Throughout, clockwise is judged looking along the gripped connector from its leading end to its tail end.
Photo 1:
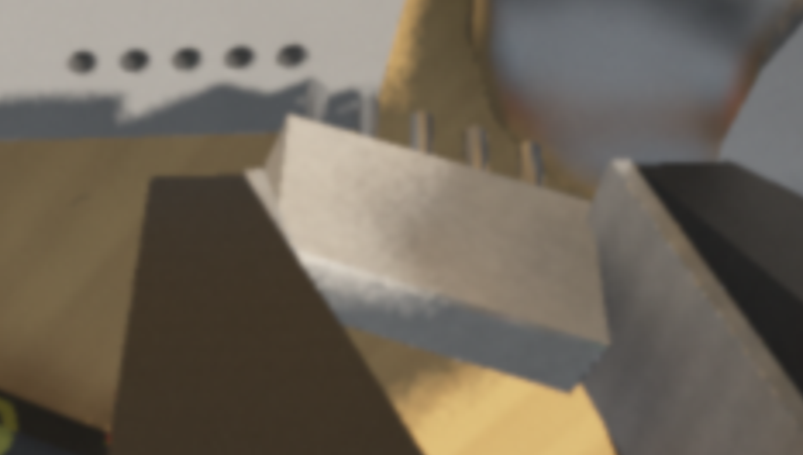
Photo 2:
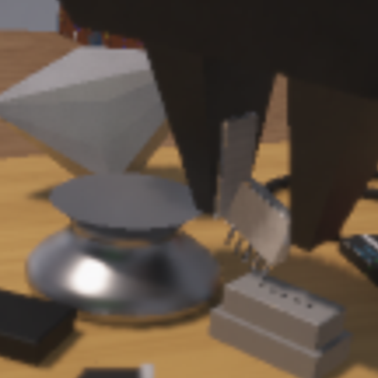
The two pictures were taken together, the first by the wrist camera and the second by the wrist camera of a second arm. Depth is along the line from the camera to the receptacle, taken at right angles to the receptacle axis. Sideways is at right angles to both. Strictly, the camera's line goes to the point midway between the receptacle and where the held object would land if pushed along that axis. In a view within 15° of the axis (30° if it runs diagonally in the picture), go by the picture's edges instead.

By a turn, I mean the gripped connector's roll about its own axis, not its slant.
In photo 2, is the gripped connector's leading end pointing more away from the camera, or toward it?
away
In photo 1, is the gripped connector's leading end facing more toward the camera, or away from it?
away
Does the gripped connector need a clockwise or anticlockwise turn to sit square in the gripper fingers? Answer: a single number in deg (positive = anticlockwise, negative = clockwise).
-9
